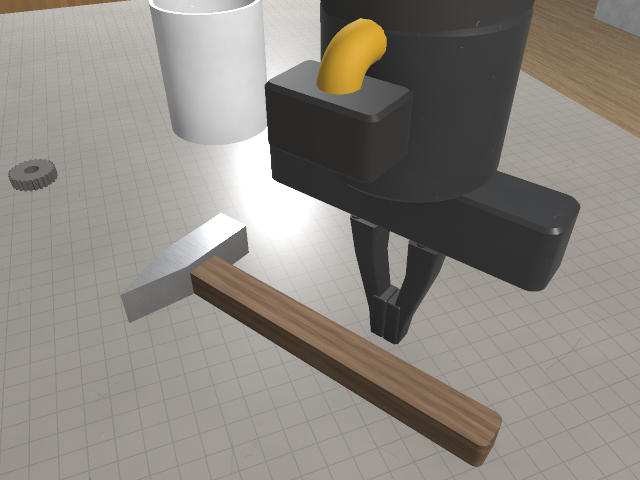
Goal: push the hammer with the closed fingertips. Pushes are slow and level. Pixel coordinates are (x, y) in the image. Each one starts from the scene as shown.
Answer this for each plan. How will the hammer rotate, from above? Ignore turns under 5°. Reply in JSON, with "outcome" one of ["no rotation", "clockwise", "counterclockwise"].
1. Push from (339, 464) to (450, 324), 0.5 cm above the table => {"outcome": "counterclockwise"}
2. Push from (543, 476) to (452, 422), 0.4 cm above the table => {"outcome": "no rotation"}
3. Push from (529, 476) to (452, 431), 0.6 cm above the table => {"outcome": "no rotation"}
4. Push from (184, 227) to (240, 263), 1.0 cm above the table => {"outcome": "clockwise"}
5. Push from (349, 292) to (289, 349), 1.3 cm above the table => {"outcome": "clockwise"}
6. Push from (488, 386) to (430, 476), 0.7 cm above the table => {"outcome": "clockwise"}
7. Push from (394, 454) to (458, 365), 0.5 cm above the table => {"outcome": "counterclockwise"}
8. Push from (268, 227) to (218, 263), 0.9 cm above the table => {"outcome": "no rotation"}
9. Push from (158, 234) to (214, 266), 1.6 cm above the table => {"outcome": "no rotation"}
